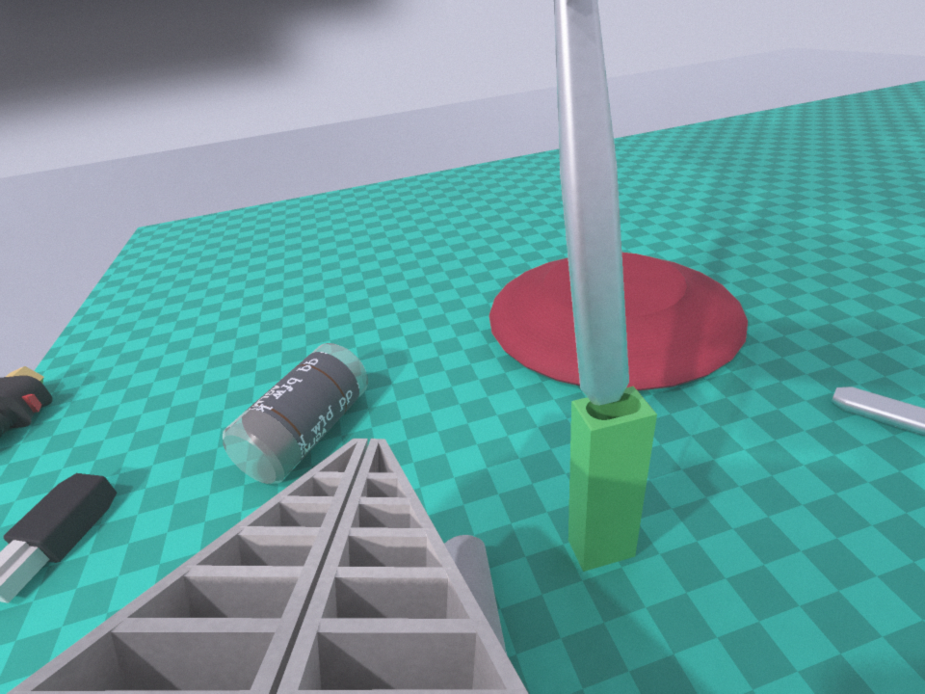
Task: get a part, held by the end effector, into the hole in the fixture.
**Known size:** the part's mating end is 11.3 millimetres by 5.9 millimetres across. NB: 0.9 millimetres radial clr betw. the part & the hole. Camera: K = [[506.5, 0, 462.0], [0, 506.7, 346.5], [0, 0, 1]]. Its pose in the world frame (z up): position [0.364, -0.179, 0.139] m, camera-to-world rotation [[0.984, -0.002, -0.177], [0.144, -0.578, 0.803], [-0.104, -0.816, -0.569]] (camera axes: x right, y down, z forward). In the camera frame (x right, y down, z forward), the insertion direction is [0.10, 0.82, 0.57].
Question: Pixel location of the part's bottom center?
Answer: (605, 399)
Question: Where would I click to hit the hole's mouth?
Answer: (613, 406)
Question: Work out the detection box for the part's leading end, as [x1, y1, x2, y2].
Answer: [591, 394, 620, 405]
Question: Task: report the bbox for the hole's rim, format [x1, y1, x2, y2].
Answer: [586, 393, 641, 420]
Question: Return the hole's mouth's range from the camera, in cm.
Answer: 12.5 cm
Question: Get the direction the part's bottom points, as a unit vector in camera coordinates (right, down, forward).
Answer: [0.16, 0.93, 0.34]
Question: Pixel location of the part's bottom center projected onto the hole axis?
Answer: (614, 396)
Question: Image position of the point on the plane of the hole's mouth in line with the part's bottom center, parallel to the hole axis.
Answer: (605, 409)
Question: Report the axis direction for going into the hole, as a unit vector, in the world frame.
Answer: [0.00, 0.00, -1.00]
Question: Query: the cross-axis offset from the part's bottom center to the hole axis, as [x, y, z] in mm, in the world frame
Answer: [1.9, 1.1, 0.0]
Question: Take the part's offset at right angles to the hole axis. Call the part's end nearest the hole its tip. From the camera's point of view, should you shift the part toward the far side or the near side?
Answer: The far side
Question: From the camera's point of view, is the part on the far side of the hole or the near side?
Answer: The near side
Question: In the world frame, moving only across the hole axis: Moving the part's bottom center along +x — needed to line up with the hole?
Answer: Yes
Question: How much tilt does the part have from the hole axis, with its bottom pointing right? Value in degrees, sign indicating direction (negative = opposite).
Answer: +7.6
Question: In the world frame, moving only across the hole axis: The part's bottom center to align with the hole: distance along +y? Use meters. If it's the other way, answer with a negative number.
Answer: +0.0011
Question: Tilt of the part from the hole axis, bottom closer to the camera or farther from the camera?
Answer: Closer
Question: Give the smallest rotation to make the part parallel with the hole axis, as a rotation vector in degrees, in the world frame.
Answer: [14, 6, 0]
